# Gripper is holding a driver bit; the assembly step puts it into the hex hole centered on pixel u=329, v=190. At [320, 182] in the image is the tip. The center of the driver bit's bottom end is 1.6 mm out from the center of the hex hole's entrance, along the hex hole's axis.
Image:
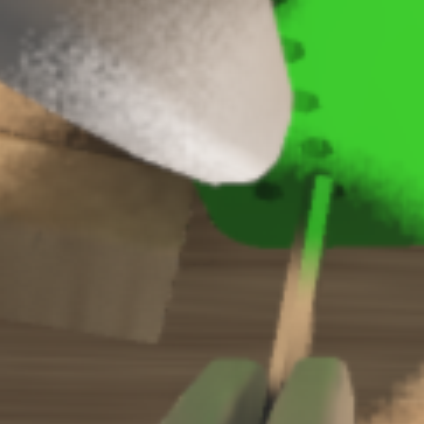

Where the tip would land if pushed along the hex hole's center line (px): [322, 171]
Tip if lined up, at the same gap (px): [327, 201]

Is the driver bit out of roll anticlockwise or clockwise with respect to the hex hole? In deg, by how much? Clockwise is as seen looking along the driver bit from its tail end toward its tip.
Hard to tell from this view: probably between 33° clockwise and 12° anticlockwise. I'd look again from closer, or from another side.
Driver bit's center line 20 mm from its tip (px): [293, 340]

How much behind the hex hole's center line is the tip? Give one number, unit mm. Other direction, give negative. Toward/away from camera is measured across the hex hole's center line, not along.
-3.3

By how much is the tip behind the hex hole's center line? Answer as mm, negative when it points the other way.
-3.3

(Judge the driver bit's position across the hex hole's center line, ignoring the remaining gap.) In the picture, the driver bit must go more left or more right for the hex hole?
More right
